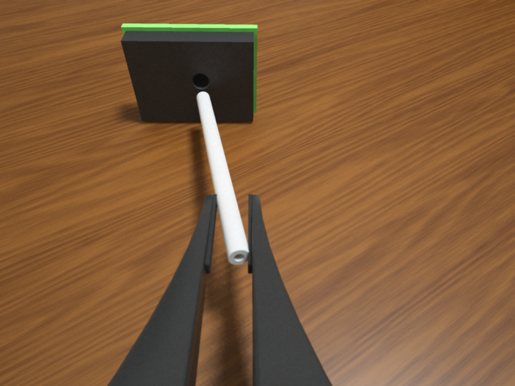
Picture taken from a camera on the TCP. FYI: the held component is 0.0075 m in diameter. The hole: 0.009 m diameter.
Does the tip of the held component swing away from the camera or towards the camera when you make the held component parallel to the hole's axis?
Towards
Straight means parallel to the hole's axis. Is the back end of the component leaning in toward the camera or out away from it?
toward
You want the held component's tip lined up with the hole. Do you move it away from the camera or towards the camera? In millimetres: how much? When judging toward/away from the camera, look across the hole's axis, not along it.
5.6 mm towards
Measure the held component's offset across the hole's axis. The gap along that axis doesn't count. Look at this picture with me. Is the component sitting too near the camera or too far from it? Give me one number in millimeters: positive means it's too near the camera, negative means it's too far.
-5.6 mm
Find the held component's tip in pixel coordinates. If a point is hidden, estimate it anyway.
(203, 97)
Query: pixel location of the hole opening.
(200, 81)
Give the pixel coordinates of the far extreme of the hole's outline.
(199, 88)
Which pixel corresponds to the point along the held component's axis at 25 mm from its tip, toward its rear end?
(207, 118)
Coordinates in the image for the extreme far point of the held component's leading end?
(202, 103)
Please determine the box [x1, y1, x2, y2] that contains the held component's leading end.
[196, 91, 209, 103]
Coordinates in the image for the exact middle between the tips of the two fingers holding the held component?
(232, 198)
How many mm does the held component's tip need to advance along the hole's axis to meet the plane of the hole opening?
7.2 mm
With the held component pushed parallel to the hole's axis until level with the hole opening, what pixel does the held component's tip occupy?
(204, 90)
